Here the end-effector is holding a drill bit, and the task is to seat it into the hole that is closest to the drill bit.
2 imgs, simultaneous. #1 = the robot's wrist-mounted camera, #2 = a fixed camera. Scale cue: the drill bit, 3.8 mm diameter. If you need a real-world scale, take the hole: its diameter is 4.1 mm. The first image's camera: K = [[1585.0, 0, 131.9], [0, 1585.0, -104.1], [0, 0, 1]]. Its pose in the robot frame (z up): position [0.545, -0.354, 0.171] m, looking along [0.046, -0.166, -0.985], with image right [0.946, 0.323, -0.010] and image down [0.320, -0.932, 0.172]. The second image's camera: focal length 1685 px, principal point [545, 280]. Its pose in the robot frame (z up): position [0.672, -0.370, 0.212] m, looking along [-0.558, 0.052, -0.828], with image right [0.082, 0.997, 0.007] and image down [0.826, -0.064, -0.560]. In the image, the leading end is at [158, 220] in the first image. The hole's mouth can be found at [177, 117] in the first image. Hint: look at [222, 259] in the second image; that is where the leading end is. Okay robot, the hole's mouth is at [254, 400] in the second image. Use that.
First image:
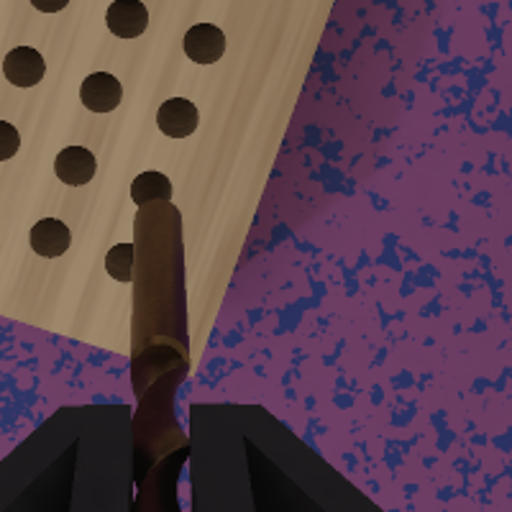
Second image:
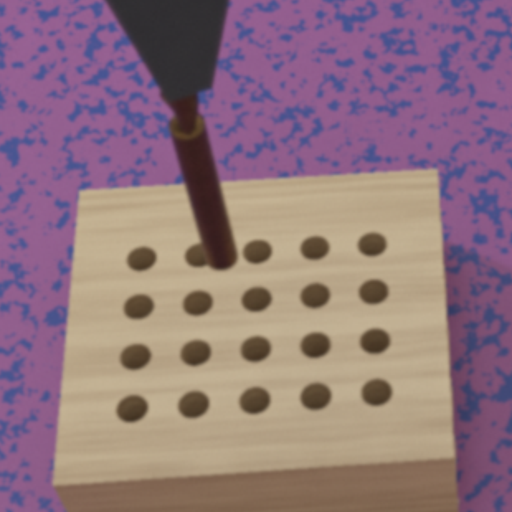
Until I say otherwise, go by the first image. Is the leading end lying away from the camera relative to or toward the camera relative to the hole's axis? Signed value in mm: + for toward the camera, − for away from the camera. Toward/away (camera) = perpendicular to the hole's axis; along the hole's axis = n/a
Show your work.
The first image: leading end at [158, 220], hole at [177, 117]
The second image: leading end at [222, 259], hole at [254, 400]
Let g be the gap along the axis, d the offset away from the first image's camera, and s the offset to the right in the first image
s ≈ -2.0 mm
In the first image it looks 7.7 mm out along the axis: 0.31 g + 0.95 d + 0.02 s = 7.7
In the second image it looks 16.4 mm out along the axis: 0.52 g - 0.11 d - 0.85 s = 16.4
Solving: g = 28.1 mm, d = -1.0 mm
So: 1.0
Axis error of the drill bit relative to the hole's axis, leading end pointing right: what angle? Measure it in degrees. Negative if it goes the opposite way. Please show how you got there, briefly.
Leading end at [158, 220]
30 mm back along its center line: [160, 410]
If it were straight, that would be at [160, 410]
The difference has a component of 0.0 px left
At about 17.03 px/mm, that's 0.0 / 17.03 = 0.0 mm
Its rear end leans asin(0.0 / 30) = 0° that way
So: 0
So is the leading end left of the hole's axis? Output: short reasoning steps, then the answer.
Leading end at [158, 220], hole at [177, 117]
Gap along the axis ≈ 28.1 mm
Pushed straight in, it lands at [156, 109]
Its miss has a component of 21.1 px left
Scale that way ≈ 10.54 px/mm
Offset = 21.1 / 10.54 = 2.0 mm
So: yes
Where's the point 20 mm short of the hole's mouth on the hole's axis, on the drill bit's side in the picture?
[182, 192]
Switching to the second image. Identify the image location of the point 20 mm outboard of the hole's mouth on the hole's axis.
[231, 314]
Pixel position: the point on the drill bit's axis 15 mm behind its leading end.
[201, 178]
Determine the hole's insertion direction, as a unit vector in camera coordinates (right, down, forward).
[-0.01, 0.56, 0.83]
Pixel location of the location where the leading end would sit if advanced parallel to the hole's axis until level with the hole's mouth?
[256, 385]
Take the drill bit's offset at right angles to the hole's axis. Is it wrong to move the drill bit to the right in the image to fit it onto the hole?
Yes
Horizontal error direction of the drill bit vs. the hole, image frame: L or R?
R
